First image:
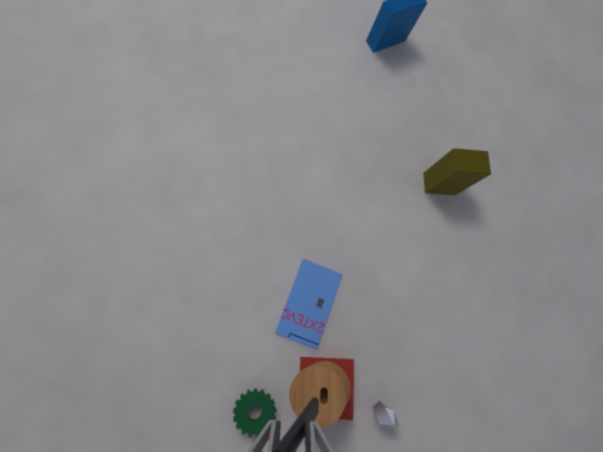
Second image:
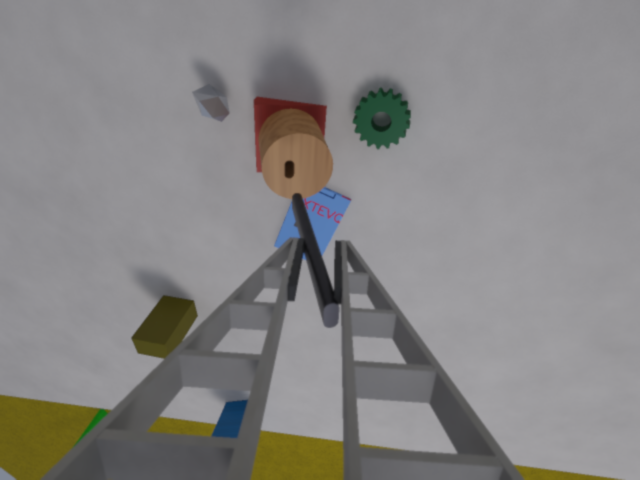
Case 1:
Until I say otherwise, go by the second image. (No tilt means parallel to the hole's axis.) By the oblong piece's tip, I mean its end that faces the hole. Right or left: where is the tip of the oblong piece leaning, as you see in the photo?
left

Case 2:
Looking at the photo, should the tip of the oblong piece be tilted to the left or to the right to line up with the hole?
To the right.

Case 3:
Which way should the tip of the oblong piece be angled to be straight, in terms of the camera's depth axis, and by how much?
Toward the camera, 4°

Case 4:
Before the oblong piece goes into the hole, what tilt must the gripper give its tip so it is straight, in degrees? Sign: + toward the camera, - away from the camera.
+4°
